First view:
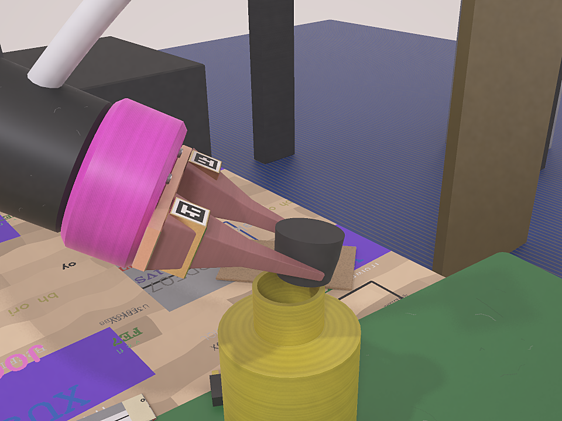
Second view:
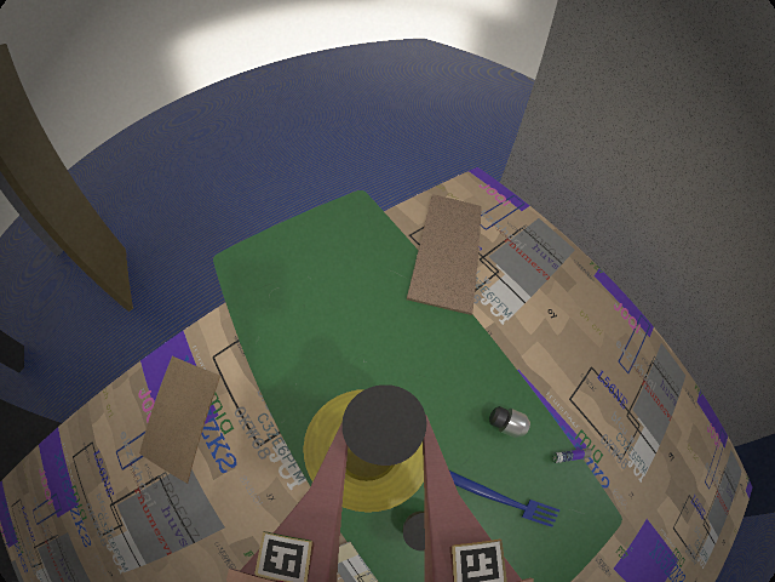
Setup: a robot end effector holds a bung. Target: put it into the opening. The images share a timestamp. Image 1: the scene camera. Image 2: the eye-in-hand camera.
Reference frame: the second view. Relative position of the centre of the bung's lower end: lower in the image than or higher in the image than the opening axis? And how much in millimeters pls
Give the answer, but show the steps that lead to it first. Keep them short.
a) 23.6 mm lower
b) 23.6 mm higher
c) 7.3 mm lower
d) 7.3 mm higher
Leading end at (389, 435), opening at (366, 450)
Gap along the axis ≈ 13.3 mm
Pushed straight in, it lands at (387, 436)
Its miss has a component of 13.6 px toward the top of the picture
Scale that way ≈ 1.86 px/mm
Offset = 13.6 / 1.86 = 7.3 mm
Answer: d
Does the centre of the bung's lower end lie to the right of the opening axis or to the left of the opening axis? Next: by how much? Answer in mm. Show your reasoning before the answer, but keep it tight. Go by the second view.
Leading end at (389, 435), opening at (366, 450)
Gap along the axis ≈ 13.3 mm
Pushed straight in, it lands at (387, 436)
Its miss has a component of 21.6 px to the right
Scale that way ≈ 1.94 px/mm
Offset = 21.6 / 1.94 = 11.1 mm
Answer: 11.1 mm right
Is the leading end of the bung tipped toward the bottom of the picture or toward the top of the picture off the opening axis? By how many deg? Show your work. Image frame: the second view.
Leading end at (389, 435)
20 mm back along its center line: (384, 425)
If it were straight, that would be at (391, 432)
The difference has a component of 6.5 px toward the top of the picture
At about 2.33 px/mm, that's 6.5 / 2.33 = 2.8 mm
Its rear end leans asin(2.8 / 20) = 8° that way, so its leading end points toward the bottom of the picture
Answer: 8 deg down
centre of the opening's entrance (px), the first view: (288, 284)
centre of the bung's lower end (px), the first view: (303, 274)
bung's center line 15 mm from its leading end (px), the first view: (307, 247)
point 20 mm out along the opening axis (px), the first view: (288, 252)
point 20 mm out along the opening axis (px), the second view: (364, 449)
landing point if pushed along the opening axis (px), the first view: (303, 296)
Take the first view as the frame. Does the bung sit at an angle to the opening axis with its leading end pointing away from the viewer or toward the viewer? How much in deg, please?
8 deg toward
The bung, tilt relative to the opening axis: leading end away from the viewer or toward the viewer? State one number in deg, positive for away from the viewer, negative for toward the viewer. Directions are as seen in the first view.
-8
